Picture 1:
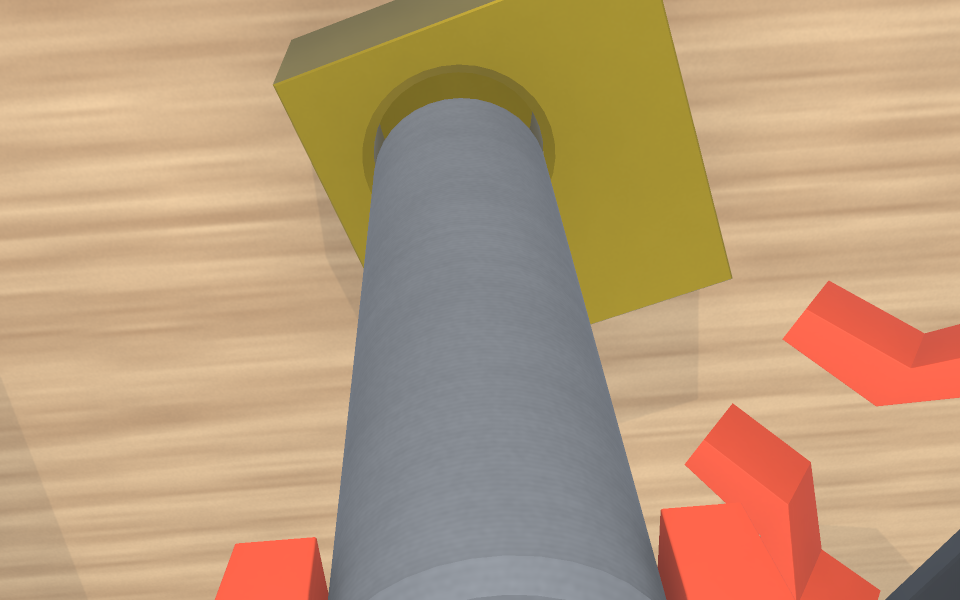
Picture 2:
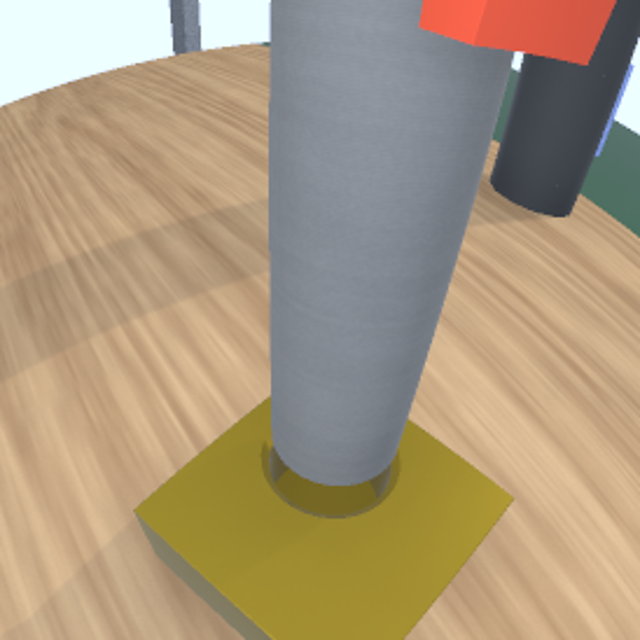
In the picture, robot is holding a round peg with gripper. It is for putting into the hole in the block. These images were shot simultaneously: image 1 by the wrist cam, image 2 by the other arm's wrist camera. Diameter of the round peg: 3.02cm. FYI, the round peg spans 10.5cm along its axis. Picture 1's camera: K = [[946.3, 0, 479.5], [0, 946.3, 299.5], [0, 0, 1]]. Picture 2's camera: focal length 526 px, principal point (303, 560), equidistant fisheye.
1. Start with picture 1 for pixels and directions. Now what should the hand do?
It's lined up and straight, so push it straight in.
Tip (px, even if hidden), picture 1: (460, 176)
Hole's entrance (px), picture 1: (459, 159)
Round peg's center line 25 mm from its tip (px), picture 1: (465, 243)
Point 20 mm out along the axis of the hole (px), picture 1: (463, 207)
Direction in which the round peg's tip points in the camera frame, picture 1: [-0.05, -0.52, 0.85]
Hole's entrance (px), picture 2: (331, 456)
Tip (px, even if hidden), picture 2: (334, 436)
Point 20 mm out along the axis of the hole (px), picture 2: (338, 405)
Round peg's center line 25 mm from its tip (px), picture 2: (345, 363)
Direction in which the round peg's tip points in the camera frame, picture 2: [-0.04, 0.39, 0.92]
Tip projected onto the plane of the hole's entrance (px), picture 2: (331, 456)
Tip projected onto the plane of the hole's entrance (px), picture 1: (459, 158)
